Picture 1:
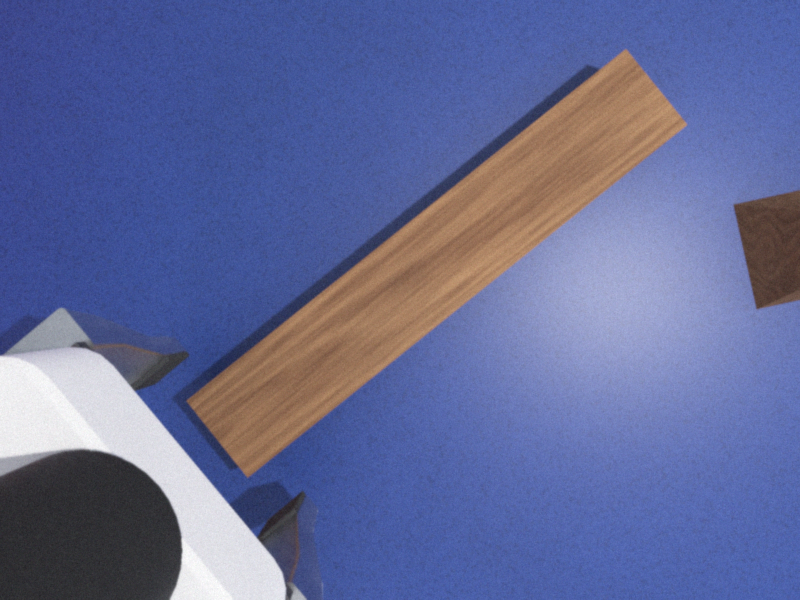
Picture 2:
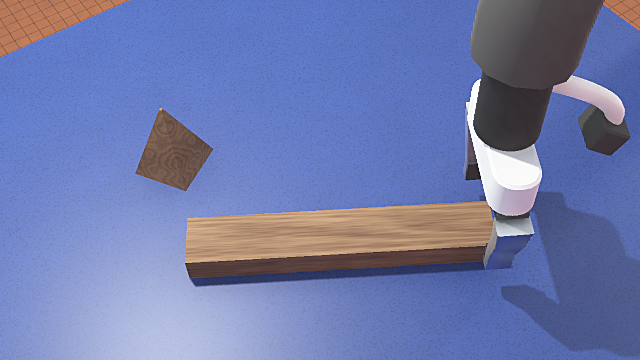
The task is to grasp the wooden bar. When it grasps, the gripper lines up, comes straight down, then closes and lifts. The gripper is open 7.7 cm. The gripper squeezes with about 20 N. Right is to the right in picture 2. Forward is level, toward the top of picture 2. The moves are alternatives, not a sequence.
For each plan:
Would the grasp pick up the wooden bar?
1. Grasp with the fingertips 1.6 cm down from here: Yes.
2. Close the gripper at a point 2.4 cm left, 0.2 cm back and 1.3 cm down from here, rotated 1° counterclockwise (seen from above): Yes.
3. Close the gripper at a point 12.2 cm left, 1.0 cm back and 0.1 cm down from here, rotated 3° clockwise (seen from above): No.
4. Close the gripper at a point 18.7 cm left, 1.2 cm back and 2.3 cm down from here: Yes.
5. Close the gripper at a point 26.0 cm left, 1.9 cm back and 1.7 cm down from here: No.
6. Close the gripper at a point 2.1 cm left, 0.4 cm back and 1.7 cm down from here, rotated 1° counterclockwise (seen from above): Yes.
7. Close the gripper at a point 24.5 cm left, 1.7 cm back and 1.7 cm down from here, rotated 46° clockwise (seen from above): No.
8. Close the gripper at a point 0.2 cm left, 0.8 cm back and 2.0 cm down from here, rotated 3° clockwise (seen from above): Yes.
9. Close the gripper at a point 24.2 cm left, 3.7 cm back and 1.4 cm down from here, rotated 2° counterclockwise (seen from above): No.
